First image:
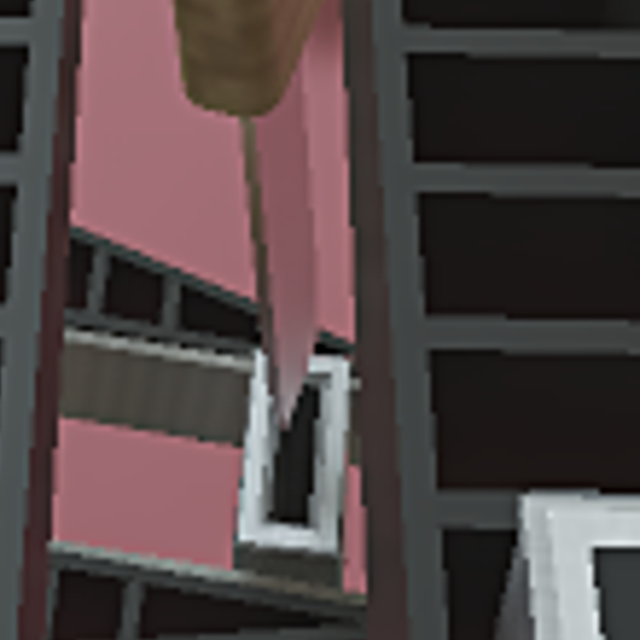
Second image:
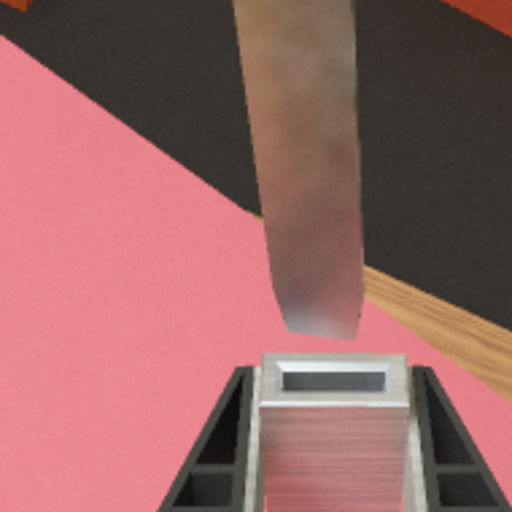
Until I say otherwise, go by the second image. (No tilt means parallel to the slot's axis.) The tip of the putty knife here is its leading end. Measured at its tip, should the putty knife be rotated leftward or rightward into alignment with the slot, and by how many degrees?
Leftward, 3°
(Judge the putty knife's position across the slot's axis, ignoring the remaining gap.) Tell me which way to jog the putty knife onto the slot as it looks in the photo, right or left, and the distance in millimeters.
Right, 2 millimeters
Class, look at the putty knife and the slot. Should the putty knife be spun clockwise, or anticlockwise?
anticlockwise
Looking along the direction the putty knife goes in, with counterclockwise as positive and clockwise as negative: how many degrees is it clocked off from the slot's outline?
-13°
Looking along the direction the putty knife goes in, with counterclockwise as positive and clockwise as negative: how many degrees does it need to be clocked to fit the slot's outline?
13°
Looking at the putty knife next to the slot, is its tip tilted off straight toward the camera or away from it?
Its tip is tilted off away from the camera.
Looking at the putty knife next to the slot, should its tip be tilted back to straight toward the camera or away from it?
Its tip should be tilted back toward the camera.
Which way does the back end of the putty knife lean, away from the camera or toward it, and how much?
Toward the camera, 4 degrees.
